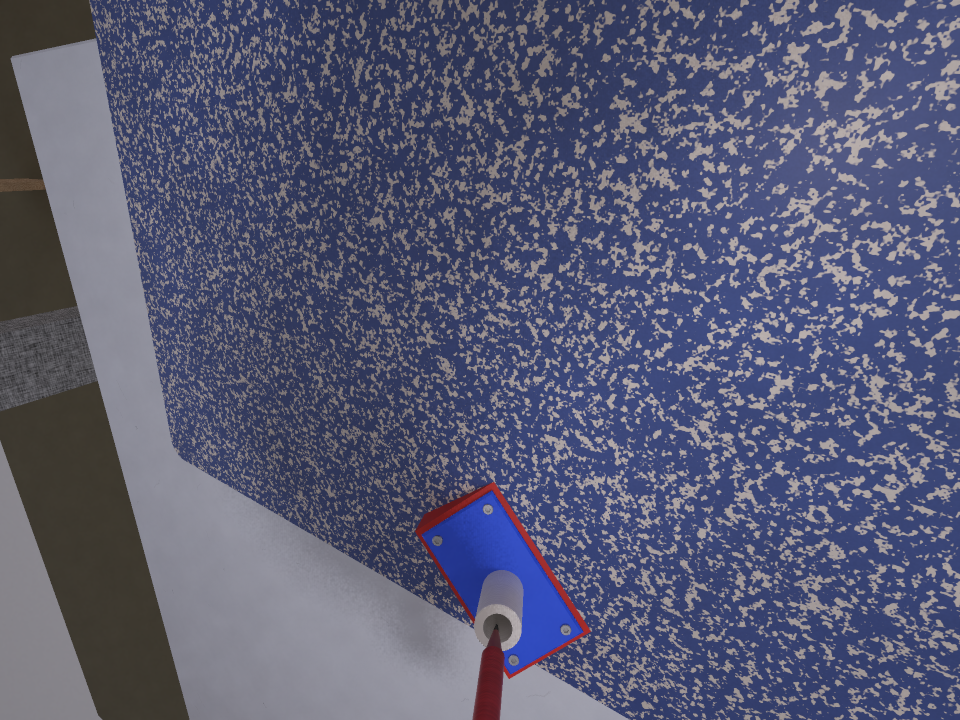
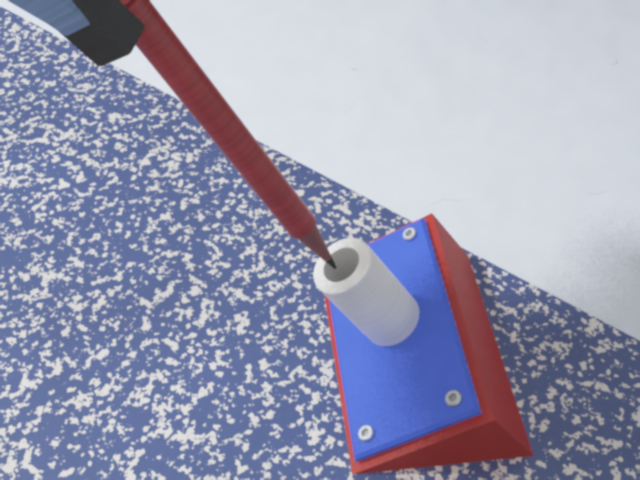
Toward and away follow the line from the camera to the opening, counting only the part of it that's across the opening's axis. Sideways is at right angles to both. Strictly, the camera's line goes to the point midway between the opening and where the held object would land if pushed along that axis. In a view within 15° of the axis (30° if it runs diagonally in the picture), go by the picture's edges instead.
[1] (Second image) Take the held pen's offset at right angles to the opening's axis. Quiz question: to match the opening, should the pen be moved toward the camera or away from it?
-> Away from it
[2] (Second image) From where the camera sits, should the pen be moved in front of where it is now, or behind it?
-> behind
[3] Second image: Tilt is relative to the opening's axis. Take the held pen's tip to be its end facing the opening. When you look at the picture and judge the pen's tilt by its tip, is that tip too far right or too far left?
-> The tip is too far left.
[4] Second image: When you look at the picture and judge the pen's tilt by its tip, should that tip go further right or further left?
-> The tip should go further right.
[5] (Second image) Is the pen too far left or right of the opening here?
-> left
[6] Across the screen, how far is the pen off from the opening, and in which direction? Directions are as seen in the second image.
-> 1.8 mm to the left
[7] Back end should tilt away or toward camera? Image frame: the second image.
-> toward
